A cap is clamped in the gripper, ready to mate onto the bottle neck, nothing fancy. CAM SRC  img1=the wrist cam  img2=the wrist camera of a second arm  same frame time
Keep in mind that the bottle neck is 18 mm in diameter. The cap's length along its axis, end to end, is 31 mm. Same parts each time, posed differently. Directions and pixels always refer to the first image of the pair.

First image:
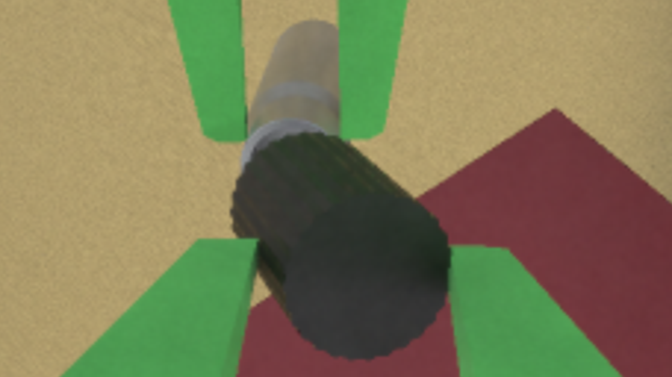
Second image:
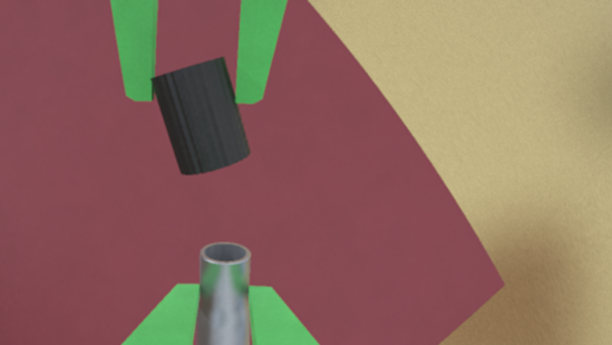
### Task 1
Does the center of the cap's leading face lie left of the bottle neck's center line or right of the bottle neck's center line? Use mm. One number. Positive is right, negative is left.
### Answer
3

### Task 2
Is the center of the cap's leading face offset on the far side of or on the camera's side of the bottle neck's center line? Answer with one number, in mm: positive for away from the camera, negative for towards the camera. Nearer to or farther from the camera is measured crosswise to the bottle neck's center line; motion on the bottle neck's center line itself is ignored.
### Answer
-4

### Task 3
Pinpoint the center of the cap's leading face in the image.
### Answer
[304, 205]

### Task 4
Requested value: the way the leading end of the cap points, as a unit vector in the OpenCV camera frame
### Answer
[-0.37, -0.37, 0.85]

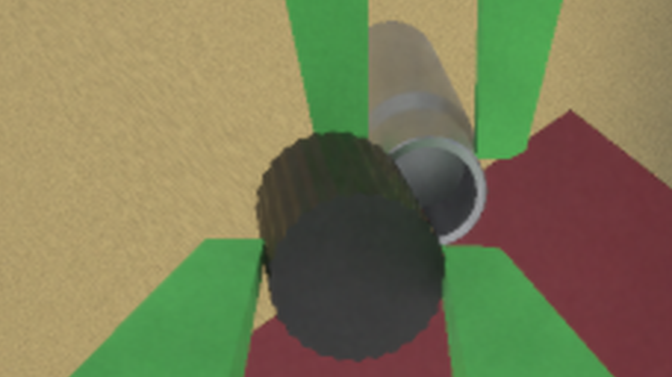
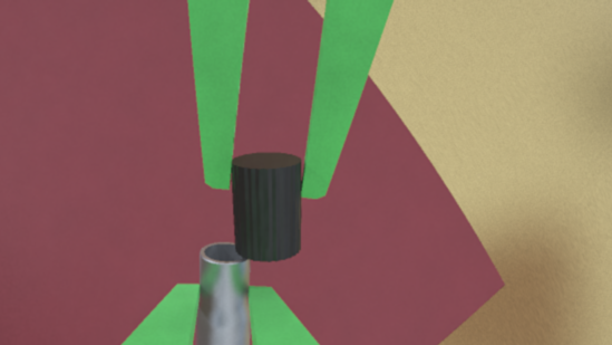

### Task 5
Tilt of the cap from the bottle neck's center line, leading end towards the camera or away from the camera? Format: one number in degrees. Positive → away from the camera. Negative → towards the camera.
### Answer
-1

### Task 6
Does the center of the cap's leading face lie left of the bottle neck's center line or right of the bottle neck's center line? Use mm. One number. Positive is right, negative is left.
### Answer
-15

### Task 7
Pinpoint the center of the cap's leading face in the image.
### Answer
[331, 204]

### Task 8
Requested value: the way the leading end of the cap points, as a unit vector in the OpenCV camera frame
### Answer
[-0.20, -0.38, 0.90]
